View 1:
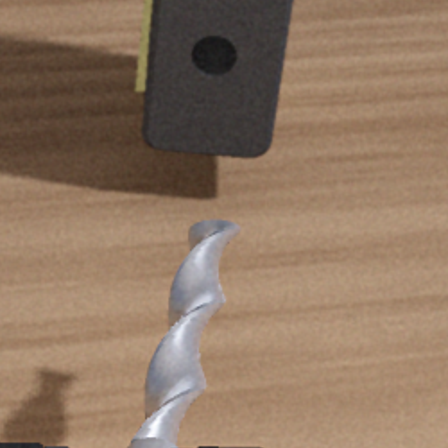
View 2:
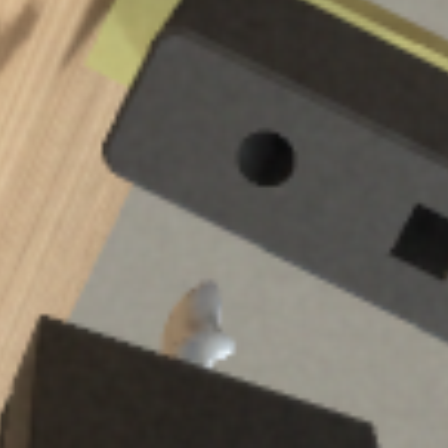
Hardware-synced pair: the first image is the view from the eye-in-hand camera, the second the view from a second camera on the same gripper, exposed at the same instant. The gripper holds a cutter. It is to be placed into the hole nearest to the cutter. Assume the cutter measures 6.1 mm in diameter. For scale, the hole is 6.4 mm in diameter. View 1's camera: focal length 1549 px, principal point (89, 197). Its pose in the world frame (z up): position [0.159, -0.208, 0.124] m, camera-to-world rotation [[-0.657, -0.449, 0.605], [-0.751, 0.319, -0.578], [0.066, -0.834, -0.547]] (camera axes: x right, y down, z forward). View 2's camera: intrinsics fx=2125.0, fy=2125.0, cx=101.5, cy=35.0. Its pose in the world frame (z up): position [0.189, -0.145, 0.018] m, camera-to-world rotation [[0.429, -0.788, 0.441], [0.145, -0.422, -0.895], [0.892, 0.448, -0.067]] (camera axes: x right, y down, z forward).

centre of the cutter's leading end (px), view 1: (214, 229)
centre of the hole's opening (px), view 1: (214, 56)
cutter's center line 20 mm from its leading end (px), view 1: (189, 327)
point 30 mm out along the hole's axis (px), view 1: (214, 171)
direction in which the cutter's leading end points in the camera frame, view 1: [0.20, -0.49, 0.85]
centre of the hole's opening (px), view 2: (266, 159)
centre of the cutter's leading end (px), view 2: (203, 313)
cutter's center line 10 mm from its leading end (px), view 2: (196, 347)
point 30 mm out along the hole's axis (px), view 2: (224, 260)
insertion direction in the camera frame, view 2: [0.20, -0.26, 0.94]
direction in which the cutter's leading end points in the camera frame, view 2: [0.11, -0.16, 0.98]
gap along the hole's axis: 42.9 mm
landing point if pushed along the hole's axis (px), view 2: (266, 159)
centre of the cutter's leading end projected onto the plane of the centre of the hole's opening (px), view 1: (214, 55)
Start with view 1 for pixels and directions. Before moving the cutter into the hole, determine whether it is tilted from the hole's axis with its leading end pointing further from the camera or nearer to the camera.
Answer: further
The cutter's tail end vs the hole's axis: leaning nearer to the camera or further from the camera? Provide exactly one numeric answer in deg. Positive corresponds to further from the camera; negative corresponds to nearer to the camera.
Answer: -3
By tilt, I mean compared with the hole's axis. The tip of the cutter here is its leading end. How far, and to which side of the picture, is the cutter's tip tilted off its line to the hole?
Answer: 7° to the right
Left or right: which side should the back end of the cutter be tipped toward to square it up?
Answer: Right
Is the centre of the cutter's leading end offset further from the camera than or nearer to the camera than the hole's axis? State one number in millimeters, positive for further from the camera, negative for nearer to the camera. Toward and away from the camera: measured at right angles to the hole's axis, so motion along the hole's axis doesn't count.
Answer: -0.1
